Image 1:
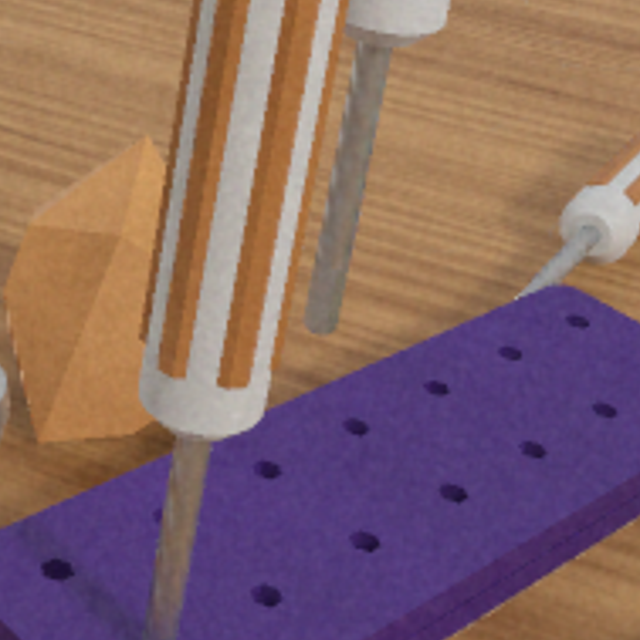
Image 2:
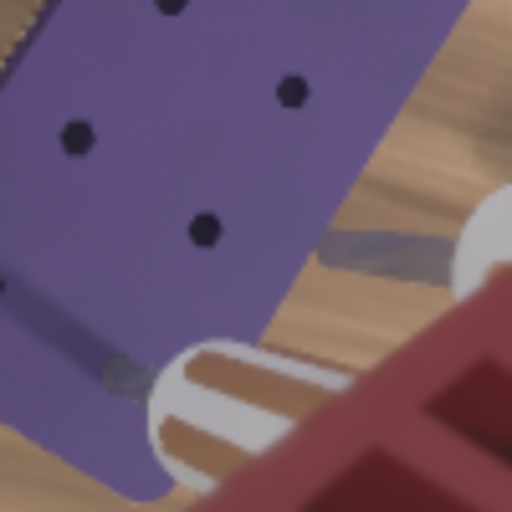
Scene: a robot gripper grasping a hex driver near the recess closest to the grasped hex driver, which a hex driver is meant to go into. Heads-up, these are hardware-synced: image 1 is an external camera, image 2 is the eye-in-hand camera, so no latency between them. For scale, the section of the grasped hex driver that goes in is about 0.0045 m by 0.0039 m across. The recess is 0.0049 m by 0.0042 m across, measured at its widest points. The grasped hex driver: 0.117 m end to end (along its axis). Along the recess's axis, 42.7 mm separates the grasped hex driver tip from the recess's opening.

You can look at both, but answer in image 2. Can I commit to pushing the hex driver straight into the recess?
Yes. It's lined up and straight, so guide it straight in.
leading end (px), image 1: (319, 327)
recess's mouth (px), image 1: (266, 595)
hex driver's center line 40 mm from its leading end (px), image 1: (374, 45)
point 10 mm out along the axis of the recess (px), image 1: (278, 535)
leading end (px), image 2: (332, 247)
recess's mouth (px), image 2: (205, 230)
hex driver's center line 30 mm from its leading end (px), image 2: (459, 264)
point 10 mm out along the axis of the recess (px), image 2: (230, 233)
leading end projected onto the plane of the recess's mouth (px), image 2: (204, 230)
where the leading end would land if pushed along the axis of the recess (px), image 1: (265, 595)
